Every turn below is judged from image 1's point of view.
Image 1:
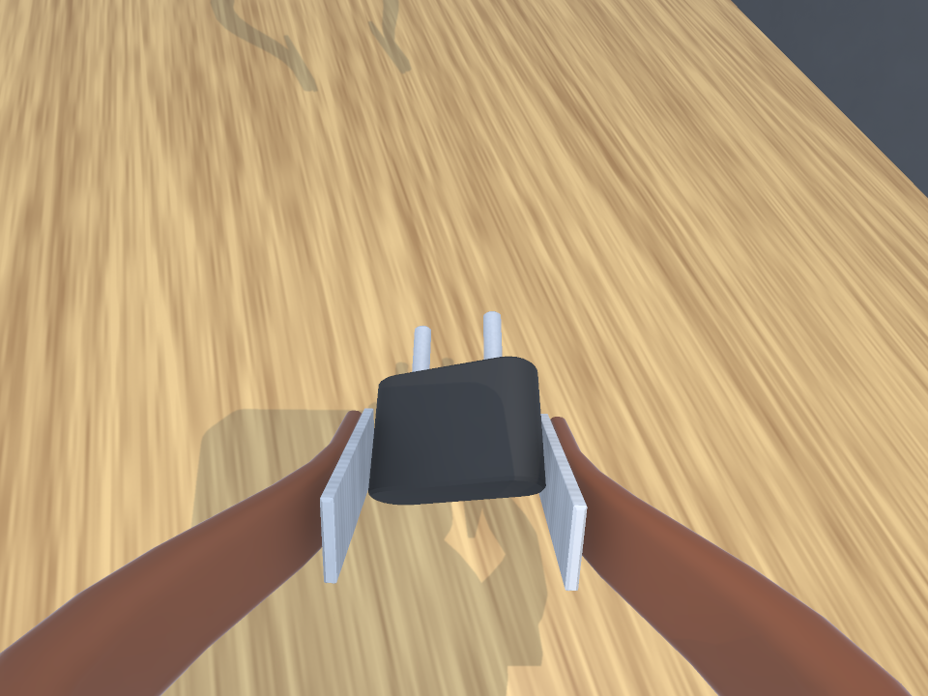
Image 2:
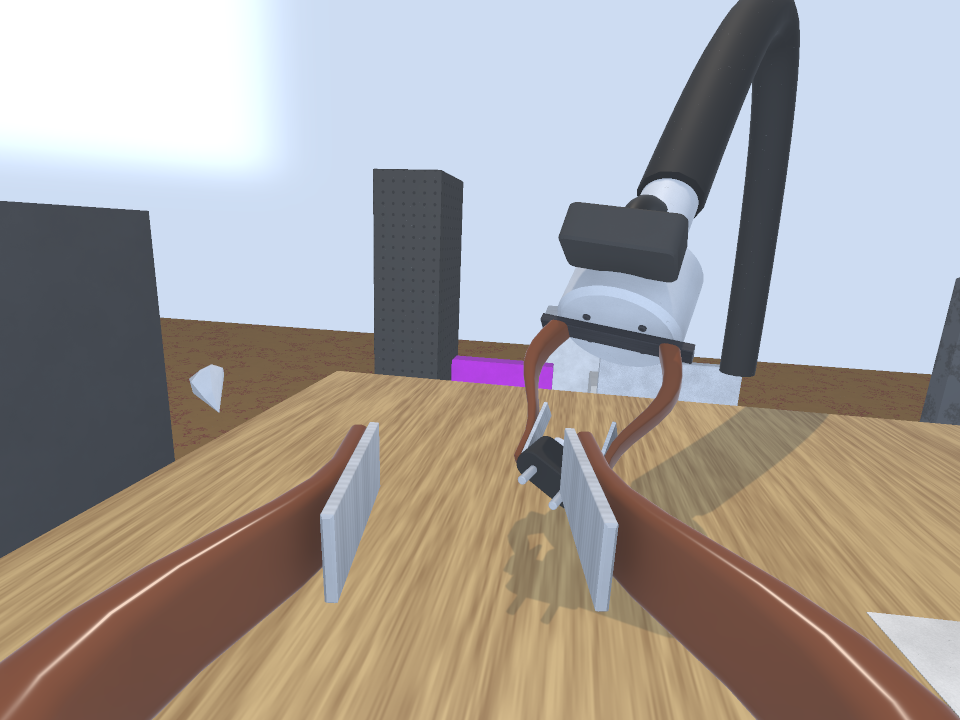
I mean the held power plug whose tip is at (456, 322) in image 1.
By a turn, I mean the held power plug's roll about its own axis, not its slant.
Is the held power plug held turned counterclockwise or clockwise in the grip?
Counterclockwise
